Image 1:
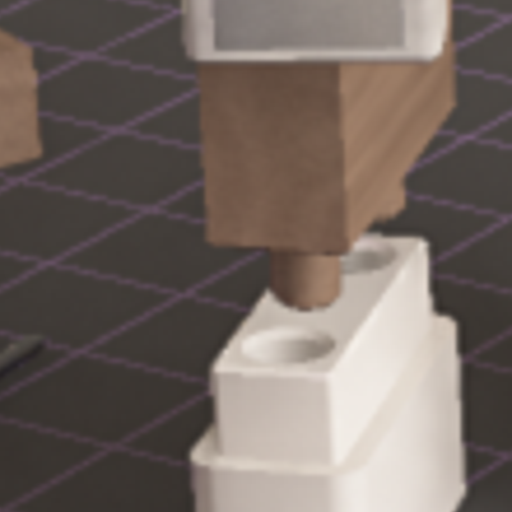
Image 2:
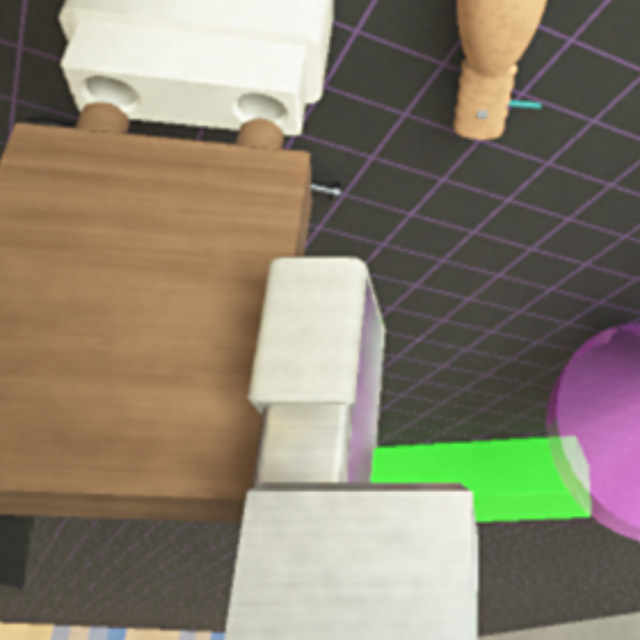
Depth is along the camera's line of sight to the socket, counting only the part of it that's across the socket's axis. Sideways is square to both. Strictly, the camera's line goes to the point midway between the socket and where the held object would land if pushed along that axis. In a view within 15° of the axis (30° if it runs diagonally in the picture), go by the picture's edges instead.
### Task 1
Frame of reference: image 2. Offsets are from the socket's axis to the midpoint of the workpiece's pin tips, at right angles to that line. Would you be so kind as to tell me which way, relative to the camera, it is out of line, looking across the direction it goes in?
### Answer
Toward the camera
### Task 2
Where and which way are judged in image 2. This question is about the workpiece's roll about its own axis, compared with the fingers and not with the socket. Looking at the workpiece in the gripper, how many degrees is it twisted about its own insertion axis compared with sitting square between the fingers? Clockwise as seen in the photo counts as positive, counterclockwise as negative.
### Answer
10°
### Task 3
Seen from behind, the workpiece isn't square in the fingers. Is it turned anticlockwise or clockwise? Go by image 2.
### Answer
clockwise
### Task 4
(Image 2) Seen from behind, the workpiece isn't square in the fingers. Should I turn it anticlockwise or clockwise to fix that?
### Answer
anticlockwise
